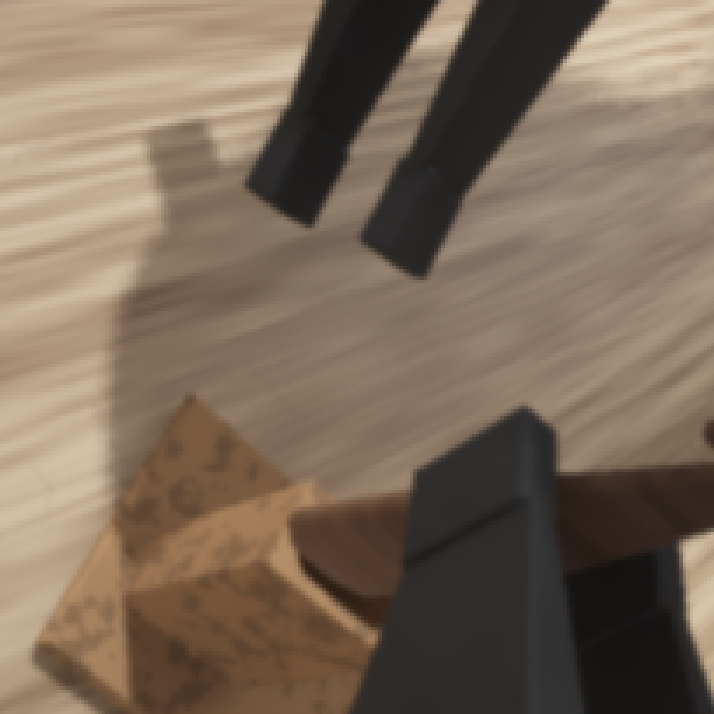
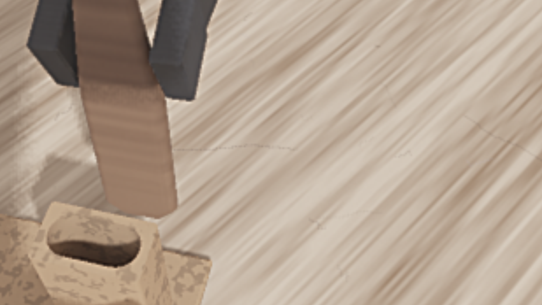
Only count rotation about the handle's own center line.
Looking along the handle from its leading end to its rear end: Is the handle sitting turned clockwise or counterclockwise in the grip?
Counterclockwise
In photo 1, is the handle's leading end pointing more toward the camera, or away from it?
Away
